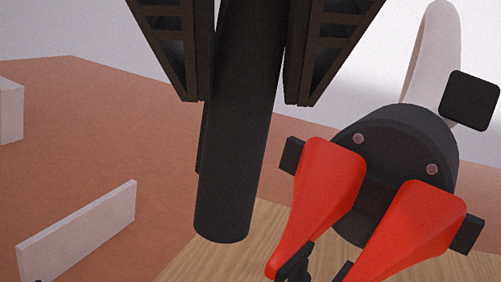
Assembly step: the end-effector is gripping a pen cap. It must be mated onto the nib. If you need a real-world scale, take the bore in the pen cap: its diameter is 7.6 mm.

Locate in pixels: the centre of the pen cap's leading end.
(220, 228)
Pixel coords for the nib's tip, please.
(304, 260)
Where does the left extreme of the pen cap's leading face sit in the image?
(193, 221)
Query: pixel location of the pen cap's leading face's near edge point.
(217, 243)
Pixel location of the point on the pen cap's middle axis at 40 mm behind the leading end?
(254, 30)
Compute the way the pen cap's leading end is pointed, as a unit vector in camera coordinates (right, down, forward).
[-0.18, 0.97, 0.18]
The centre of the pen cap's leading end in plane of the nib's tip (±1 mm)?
no
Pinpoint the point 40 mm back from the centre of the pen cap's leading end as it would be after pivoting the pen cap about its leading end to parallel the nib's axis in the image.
(217, 46)
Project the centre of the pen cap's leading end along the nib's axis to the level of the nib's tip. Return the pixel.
(222, 251)
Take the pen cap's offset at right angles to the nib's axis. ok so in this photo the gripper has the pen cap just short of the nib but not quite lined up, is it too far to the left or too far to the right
too far to the left
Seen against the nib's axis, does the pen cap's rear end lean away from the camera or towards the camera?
away
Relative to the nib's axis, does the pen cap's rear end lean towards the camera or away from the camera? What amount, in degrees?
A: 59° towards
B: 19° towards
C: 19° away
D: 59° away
C
